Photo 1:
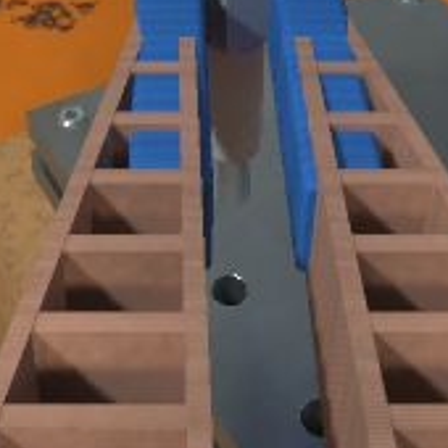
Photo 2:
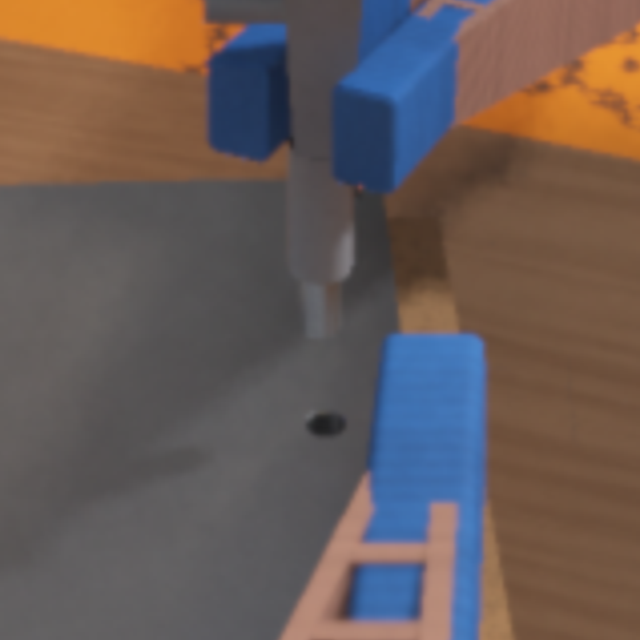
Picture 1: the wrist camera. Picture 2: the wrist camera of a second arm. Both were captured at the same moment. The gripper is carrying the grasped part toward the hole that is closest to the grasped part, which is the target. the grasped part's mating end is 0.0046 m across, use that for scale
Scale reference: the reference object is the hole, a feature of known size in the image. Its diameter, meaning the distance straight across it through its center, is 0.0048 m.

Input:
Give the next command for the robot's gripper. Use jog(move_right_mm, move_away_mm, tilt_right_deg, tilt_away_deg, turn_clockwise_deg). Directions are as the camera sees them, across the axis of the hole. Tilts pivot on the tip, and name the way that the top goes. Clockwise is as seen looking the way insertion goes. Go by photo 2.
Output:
jog(0.7, 1.6, 0, 1, 0)
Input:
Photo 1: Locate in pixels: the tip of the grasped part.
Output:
(231, 194)
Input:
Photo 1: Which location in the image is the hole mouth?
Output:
(229, 290)
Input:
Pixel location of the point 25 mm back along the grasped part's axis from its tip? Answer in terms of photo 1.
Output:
(234, 31)
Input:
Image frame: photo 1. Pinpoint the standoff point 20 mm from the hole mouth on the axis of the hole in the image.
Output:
(233, 179)
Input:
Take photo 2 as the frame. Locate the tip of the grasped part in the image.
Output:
(319, 326)
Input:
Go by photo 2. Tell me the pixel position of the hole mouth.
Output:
(325, 423)
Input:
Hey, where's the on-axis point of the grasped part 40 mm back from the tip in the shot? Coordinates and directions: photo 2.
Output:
(321, 13)
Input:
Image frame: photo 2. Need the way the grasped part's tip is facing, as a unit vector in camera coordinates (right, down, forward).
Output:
[-0.07, 0.79, 0.61]
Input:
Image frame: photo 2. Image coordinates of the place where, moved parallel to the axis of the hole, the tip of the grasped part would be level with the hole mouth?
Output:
(320, 432)
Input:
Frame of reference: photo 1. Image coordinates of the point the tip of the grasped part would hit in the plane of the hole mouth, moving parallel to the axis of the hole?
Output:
(228, 279)
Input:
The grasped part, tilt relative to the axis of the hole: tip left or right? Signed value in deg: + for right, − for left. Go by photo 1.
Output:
1
